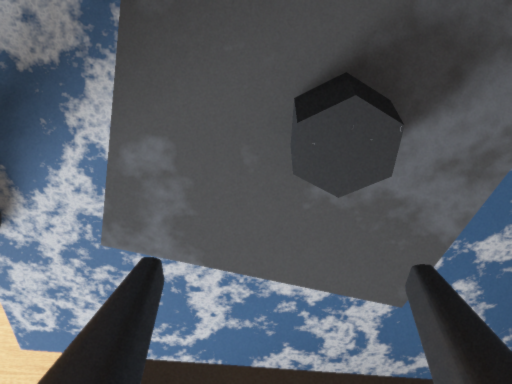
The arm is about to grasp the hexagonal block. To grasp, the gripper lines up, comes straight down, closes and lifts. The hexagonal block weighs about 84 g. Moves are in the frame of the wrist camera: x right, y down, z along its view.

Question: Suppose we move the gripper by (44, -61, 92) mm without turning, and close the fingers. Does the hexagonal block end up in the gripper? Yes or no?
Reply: Yes

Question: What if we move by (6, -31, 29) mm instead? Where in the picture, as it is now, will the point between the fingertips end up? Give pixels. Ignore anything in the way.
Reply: (295, 188)

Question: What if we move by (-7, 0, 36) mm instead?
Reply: (264, 257)
